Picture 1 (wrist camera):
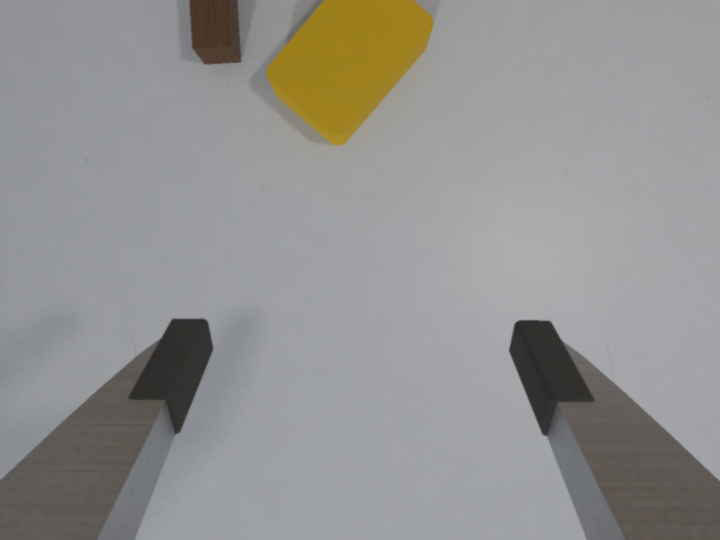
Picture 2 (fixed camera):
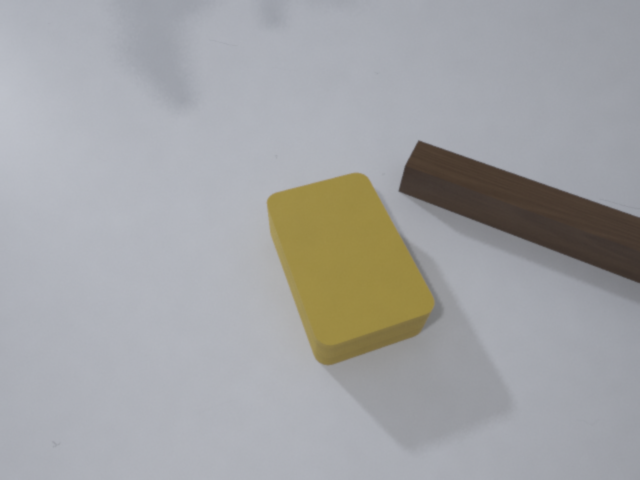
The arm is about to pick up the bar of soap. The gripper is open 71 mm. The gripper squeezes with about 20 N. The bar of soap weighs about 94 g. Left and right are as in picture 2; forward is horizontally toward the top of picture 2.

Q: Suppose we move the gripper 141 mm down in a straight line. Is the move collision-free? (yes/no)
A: yes
